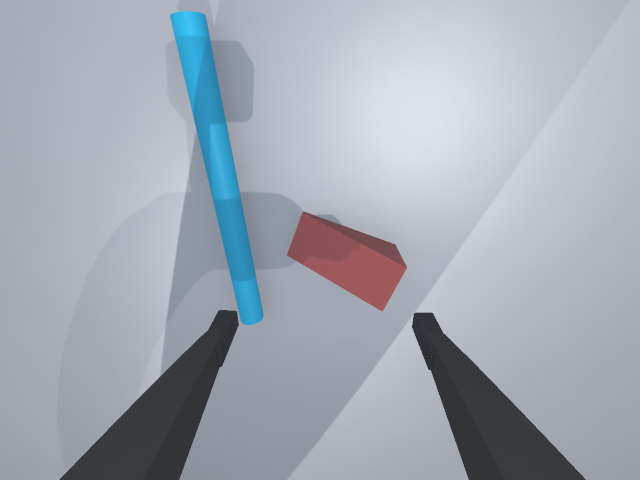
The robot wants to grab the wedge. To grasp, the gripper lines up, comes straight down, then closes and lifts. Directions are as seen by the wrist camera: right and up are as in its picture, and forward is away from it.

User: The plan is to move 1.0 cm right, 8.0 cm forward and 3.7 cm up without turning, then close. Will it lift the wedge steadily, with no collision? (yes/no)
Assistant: no

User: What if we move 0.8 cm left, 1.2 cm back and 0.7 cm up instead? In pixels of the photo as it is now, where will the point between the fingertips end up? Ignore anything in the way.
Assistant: (306, 310)

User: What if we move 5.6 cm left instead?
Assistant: (203, 319)

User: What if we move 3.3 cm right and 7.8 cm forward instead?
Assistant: (369, 290)

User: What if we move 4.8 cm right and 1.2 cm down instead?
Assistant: (429, 344)
